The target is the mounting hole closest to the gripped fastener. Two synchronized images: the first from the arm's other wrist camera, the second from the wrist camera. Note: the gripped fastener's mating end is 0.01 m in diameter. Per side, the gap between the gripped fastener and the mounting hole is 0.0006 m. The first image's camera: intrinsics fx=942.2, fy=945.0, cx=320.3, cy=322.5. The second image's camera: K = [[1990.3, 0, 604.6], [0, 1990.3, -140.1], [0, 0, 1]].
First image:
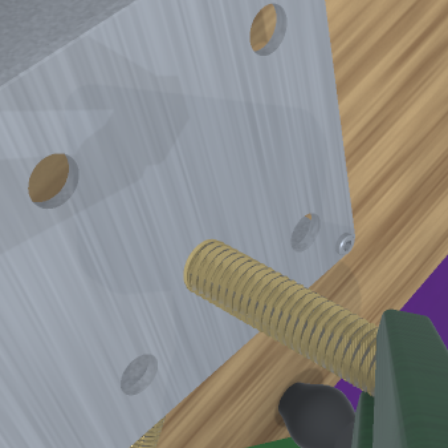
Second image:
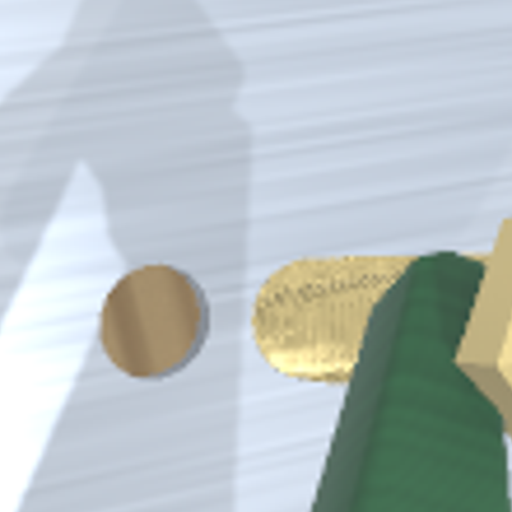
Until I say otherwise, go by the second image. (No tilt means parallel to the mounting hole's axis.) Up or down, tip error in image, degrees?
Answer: Down 3°

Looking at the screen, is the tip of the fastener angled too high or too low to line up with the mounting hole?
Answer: Too low

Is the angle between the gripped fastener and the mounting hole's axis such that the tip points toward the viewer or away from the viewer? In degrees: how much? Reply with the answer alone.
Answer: Away, 1 deg

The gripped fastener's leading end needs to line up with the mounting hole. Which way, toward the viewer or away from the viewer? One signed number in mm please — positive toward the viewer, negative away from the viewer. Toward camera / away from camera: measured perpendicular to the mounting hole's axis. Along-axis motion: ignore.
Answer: 0.1

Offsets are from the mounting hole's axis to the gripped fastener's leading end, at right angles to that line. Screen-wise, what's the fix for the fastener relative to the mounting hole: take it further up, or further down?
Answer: Take it further down on the screen.

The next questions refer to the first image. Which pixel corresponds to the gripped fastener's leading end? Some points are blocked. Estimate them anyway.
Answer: [203, 264]

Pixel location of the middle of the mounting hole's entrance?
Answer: [54, 181]

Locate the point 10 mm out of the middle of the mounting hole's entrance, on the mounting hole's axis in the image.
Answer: [86, 202]

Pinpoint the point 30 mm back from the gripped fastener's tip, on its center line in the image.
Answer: [341, 341]

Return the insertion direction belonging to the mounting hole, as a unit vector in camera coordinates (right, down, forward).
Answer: [-0.73, -0.46, 0.50]

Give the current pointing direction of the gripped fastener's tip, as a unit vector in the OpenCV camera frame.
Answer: [-0.77, -0.42, 0.48]

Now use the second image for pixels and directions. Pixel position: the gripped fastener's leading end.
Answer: [306, 318]

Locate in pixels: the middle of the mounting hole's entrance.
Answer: [155, 321]

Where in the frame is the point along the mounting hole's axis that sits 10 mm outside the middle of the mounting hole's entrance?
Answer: [187, 329]

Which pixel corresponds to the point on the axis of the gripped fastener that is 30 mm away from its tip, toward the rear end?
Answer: [461, 326]

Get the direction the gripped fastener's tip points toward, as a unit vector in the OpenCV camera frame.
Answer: [-0.49, 0.18, 0.86]

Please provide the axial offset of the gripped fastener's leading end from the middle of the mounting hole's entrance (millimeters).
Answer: 38.1 mm

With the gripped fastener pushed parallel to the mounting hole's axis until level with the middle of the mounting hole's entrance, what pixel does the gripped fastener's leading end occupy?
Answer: [164, 290]

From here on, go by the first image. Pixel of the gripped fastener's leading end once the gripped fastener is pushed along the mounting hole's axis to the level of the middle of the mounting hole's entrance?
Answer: [68, 178]

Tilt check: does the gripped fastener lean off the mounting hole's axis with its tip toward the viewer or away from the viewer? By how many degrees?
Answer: Toward, 1 deg
